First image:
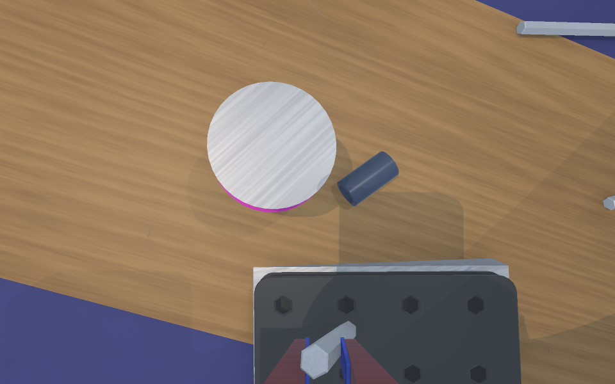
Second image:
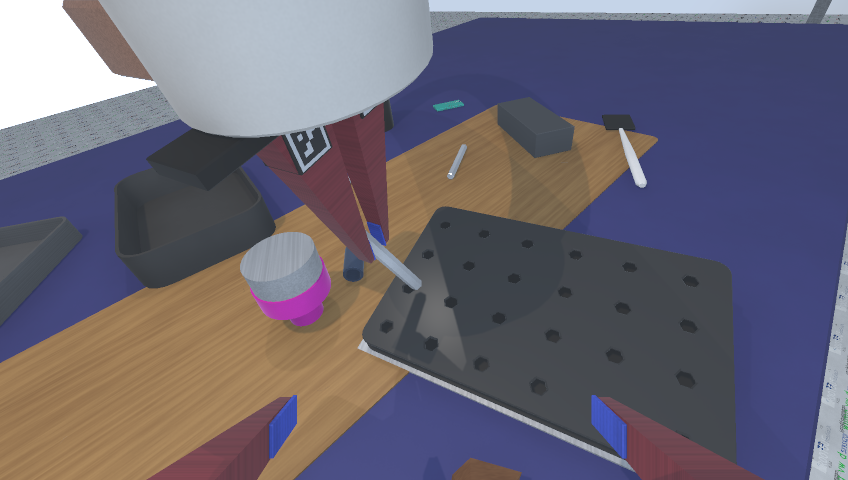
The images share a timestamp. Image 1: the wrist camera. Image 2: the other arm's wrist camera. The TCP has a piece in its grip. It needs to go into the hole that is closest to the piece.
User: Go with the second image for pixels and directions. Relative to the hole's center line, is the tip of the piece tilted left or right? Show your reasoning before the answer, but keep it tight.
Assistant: Tip at (417, 285)
30 mm back along its center line: (390, 262)
If it were straight, that would be at (405, 255)
The difference has a component of 16.3 px left
At about 1.78 px/mm, that's 16.3 / 1.78 = 9.2 mm
Its back end leans asin(9.2 / 30) = 18° that way, so its tip points right
Final answer: right
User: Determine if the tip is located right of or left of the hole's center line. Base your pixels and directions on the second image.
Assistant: right
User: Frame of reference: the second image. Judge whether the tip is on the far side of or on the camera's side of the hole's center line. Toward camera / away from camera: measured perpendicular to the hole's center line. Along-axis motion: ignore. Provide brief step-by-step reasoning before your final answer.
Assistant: The second image: tip at (417, 285), hole at (408, 287)
The first image: tip at (348, 330), hole at (346, 306)
Let g be the gap along the axis, d the offset away from the second image's camera, and s the offset to the right in the second image
s ≈ 5.6 mm
In the second image it looks -0.5 mm out along the axis: 0.58 g + 0.81 d - 0.02 s = -0.5
In the first image it looks 9.6 mm out along the axis: 0.29 g - 0.51 d + 0.81 s = 9.6
Solving: g = 7.4 mm, d = -5.7 mm
Final answer: camera's side
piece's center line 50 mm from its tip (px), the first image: (327, 349)
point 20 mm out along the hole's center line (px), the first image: (350, 321)
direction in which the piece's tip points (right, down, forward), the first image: [0.24, 0.29, 0.93]
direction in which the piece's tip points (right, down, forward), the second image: [0.48, 0.53, 0.70]
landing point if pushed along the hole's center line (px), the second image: (419, 291)
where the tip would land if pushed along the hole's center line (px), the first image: (346, 324)
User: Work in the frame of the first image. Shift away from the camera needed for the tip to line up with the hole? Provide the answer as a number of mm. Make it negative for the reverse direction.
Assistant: -7.9
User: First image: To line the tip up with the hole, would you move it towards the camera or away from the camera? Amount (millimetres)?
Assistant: towards, 7.9 mm
